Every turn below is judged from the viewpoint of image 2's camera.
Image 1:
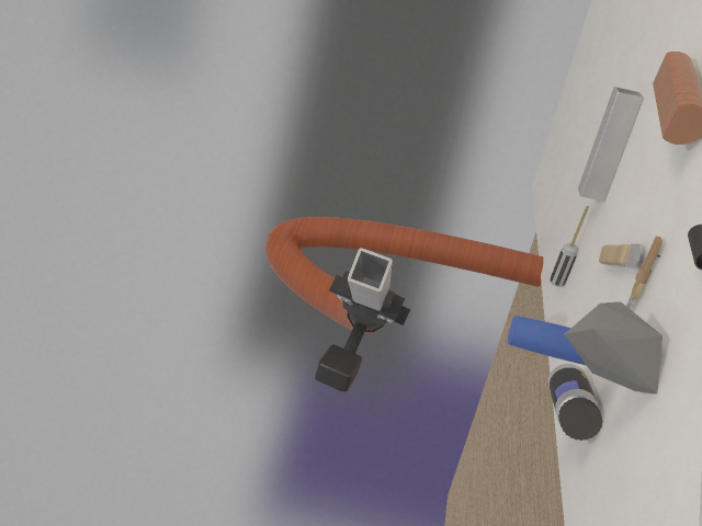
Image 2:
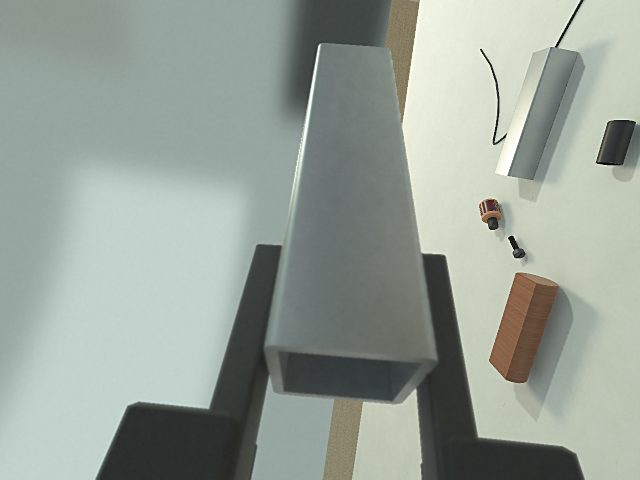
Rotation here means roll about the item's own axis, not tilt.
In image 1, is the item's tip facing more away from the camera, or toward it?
toward
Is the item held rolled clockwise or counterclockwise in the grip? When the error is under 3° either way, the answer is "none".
clockwise
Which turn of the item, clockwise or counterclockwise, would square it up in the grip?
counterclockwise
